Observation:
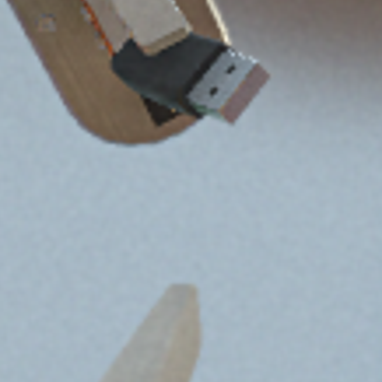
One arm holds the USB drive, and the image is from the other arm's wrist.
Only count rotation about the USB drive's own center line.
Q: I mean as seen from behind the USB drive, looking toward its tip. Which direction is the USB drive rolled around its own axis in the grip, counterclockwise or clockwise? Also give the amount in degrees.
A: Clockwise, 17.3 degrees
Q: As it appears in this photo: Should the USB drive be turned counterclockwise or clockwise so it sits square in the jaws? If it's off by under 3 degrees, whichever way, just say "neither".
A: Clockwise
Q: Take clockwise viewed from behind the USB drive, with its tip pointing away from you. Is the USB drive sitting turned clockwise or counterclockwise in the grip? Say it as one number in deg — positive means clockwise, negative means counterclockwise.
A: +17.3
